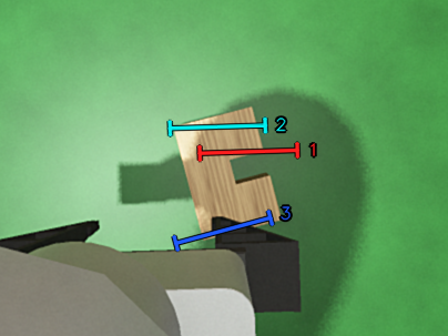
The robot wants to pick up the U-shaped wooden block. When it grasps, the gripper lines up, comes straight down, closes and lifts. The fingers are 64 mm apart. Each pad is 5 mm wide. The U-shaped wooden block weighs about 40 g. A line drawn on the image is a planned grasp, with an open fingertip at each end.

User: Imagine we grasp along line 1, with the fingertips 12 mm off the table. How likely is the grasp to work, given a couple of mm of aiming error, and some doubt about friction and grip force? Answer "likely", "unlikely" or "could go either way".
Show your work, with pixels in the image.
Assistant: Open fingertips: (199, 153) and (297, 150)
Way in: a finger hits the U-shaped wooden block at (196, 150).
Answer: unlikely
